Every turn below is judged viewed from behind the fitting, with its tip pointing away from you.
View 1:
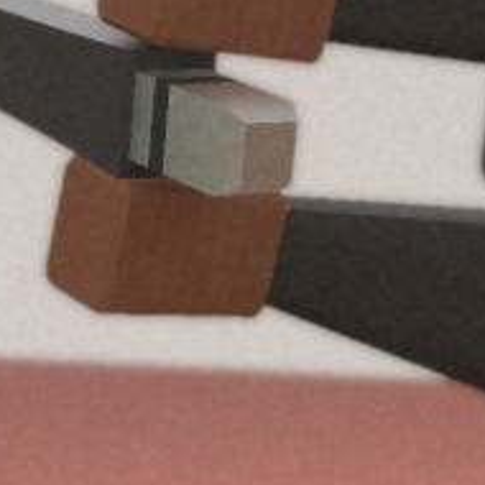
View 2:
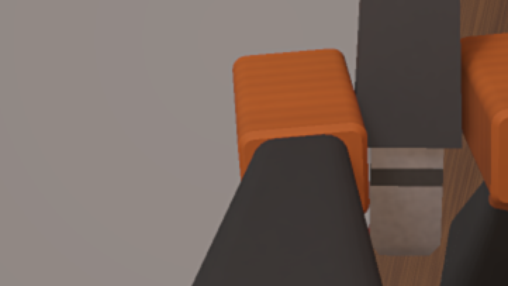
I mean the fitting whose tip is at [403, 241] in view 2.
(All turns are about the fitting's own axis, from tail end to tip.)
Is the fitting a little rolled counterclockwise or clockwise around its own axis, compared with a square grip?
clockwise
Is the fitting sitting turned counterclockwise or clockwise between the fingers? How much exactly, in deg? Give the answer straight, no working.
7° clockwise
